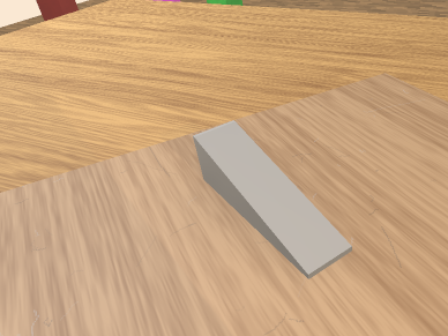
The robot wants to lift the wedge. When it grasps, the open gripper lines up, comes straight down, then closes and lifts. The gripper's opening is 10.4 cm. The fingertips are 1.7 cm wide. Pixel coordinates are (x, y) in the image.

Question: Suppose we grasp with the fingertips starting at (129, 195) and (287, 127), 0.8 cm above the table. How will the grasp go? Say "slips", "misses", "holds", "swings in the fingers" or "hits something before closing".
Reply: holds
